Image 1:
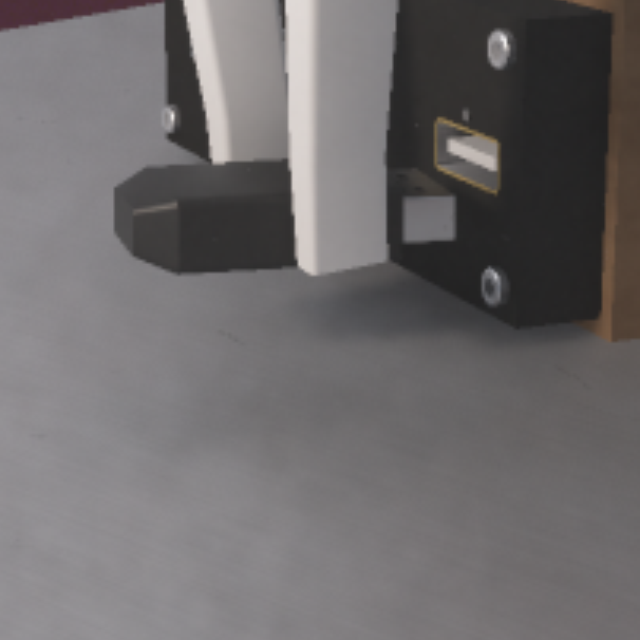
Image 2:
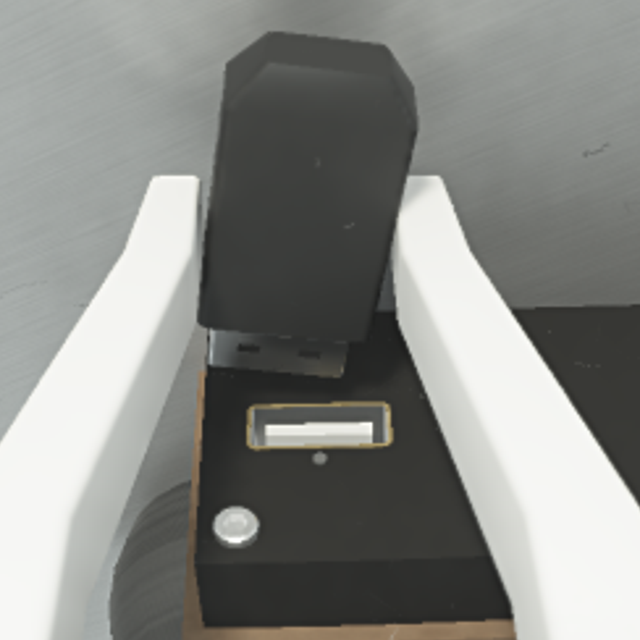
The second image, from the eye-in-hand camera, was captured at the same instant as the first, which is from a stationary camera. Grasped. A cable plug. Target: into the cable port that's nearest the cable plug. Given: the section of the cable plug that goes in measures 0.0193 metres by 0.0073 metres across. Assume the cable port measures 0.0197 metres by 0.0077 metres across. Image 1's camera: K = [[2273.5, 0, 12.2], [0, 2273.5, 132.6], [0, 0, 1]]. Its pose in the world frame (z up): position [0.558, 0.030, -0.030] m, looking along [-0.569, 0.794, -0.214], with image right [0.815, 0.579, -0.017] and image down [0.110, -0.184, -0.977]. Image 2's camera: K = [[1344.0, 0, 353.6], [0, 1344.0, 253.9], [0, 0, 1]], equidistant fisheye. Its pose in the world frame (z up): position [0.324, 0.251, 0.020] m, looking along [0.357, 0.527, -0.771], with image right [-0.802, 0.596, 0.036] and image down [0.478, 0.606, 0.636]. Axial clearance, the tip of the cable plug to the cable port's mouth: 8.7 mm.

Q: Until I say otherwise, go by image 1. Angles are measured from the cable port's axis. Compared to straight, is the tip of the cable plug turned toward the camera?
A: Yes

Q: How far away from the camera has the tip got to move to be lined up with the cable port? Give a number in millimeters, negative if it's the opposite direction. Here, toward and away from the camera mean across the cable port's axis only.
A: 4.3

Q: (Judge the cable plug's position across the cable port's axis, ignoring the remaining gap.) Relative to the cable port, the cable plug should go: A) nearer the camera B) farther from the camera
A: B

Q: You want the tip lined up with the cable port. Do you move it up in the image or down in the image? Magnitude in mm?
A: 7.2 mm up

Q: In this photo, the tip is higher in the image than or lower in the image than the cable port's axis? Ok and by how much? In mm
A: 7.2 mm lower

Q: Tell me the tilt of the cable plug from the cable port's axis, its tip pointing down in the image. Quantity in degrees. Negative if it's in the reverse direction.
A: 2.3

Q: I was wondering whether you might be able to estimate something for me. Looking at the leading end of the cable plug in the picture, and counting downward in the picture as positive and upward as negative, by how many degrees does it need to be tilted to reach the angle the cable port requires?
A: -2.3°

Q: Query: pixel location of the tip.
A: [435, 203]

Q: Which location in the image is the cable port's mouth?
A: [466, 155]

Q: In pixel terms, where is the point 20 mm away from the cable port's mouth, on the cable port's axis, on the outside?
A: [354, 165]

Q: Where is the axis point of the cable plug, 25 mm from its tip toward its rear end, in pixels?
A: [283, 212]

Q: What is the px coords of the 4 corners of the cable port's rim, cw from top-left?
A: [438, 120], [498, 144], [496, 191], [437, 165]

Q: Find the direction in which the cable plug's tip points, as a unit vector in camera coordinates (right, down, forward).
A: [0.99, -0.05, 0.14]

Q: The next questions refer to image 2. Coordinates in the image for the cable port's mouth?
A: [319, 425]

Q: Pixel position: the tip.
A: [275, 355]

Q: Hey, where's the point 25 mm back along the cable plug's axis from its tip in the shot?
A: [299, 218]

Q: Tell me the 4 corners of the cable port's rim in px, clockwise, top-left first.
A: [251, 408], [385, 405], [388, 443], [250, 446]

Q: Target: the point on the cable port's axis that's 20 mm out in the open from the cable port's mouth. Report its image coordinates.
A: [316, 323]

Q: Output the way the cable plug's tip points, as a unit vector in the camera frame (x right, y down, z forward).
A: [-0.16, 0.77, 0.62]

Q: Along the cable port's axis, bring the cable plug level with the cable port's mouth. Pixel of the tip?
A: [277, 397]

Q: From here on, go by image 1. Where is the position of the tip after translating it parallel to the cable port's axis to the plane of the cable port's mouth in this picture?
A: [484, 198]

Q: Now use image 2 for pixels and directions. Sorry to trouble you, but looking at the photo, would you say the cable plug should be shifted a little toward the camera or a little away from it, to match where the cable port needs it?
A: toward

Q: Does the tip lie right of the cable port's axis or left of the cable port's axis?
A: left

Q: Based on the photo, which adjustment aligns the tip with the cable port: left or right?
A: right
